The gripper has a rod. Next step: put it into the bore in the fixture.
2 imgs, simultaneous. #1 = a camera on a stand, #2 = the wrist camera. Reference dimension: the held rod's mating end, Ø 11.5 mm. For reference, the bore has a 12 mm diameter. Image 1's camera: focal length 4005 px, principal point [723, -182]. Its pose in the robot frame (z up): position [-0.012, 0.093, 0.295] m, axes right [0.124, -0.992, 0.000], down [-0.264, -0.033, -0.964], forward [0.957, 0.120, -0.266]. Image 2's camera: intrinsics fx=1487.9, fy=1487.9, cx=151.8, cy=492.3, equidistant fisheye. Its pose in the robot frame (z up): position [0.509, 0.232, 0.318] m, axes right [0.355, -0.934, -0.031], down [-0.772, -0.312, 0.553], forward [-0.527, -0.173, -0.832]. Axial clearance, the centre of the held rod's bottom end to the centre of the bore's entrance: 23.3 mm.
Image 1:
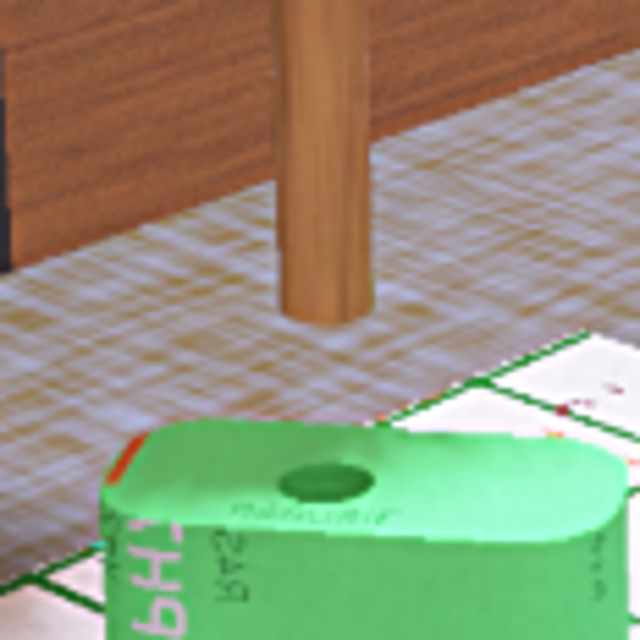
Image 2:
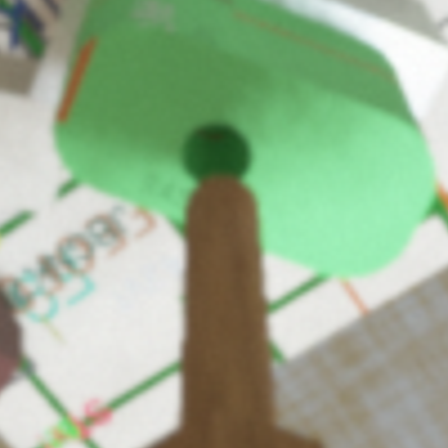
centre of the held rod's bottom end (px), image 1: [326, 306]
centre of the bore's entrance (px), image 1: [326, 483]
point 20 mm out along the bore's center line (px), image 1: [322, 332]
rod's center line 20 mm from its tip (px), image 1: [322, 152]
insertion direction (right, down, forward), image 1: [0.00, 0.96, 0.27]
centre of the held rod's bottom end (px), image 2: [222, 211]
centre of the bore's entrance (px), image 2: [216, 156]
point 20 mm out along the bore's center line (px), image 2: [217, 202]
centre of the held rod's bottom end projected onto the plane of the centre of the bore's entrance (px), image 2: [220, 156]
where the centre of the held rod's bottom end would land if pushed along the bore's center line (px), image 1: [331, 483]

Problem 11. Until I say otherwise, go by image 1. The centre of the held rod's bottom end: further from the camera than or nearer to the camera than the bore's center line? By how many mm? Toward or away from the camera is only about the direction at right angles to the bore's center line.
0.0 mm

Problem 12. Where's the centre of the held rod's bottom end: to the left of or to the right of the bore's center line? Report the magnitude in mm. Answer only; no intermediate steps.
right, 0.7 mm

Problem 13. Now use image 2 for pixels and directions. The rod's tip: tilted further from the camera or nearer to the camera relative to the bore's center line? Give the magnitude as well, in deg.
0 degrees

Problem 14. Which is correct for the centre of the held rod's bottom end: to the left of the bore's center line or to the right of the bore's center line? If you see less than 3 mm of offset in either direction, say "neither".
neither

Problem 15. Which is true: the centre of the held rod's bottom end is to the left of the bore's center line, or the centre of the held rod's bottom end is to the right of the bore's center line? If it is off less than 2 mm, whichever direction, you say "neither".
neither
